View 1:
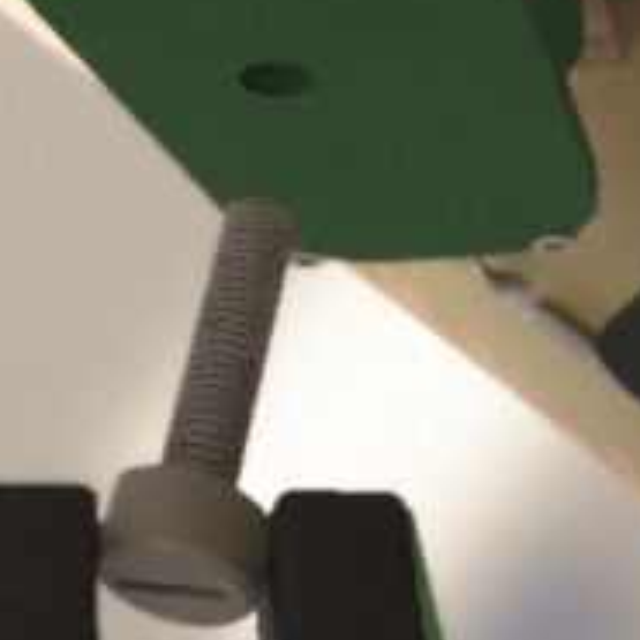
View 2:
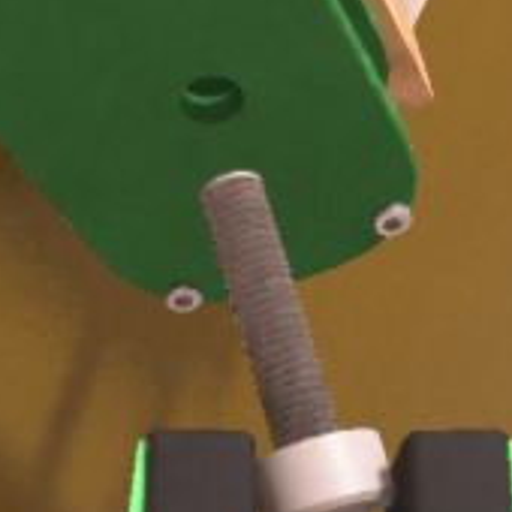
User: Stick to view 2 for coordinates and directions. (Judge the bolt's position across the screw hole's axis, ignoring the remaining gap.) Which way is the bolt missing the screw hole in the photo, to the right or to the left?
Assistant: It's missing it to the right.
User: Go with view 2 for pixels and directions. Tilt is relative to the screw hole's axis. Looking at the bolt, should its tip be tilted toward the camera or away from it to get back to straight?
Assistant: away
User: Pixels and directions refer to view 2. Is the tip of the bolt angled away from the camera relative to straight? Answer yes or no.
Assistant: no
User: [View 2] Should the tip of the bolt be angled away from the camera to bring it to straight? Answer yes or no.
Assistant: yes
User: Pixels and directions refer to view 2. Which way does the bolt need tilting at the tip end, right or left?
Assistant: Right
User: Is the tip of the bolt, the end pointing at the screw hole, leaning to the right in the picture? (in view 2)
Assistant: No
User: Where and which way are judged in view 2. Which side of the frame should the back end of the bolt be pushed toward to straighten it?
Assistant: Left
